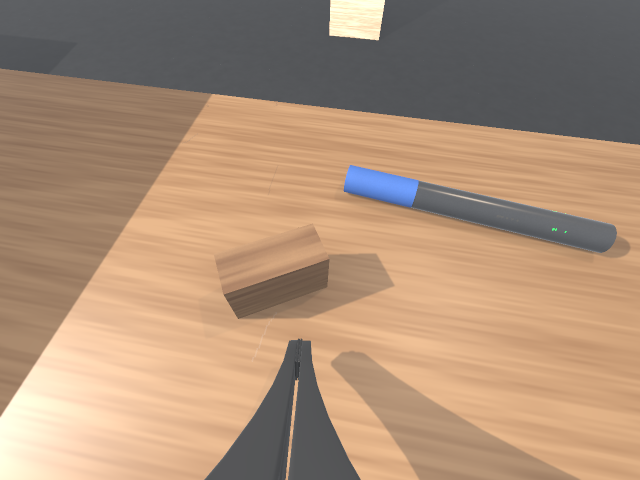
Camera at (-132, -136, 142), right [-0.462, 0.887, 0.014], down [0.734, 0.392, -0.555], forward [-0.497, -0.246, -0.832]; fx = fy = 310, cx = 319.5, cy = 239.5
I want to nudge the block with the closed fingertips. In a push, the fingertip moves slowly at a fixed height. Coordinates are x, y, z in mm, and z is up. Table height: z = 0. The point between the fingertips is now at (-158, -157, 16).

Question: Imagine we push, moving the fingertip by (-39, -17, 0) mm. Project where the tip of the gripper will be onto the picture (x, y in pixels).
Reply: (309, 255)

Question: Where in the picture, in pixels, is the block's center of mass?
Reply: (274, 271)

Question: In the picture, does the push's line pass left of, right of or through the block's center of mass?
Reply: Right of it

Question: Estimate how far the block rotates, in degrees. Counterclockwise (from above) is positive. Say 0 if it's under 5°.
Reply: 31

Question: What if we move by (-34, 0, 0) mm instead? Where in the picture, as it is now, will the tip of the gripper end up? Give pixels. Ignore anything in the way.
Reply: (336, 279)

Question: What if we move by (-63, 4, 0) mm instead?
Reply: (371, 235)

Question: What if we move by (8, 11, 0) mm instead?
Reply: (315, 381)

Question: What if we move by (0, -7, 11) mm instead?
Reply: (281, 329)
